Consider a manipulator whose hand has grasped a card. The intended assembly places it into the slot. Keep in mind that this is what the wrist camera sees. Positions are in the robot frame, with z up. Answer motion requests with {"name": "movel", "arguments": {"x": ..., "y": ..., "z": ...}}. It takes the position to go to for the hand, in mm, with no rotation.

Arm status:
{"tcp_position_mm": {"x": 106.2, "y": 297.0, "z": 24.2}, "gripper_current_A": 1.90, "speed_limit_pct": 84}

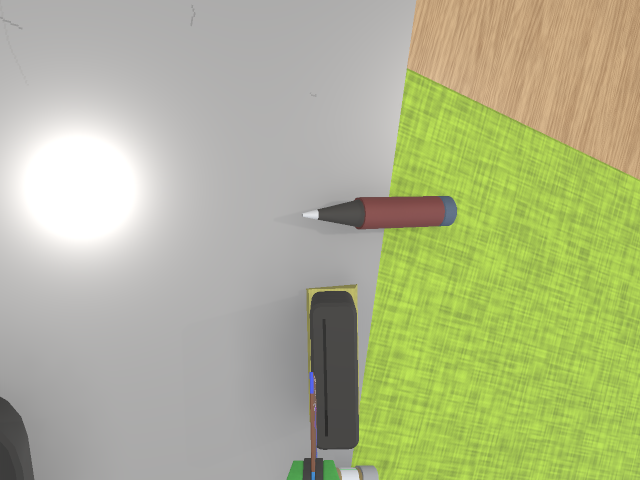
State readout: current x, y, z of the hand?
{"x": 106.2, "y": 297.0, "z": 24.2}
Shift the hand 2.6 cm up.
{"name": "movel", "arguments": {"x": 106.2, "y": 297.0, "z": 50.2}}
